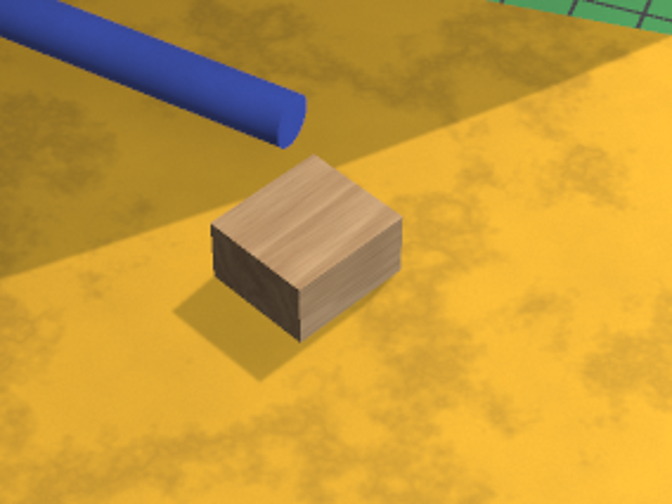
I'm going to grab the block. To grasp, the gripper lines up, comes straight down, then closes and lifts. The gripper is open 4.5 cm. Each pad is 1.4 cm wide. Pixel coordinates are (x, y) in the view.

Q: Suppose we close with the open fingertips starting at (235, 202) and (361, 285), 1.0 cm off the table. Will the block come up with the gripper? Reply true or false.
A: true
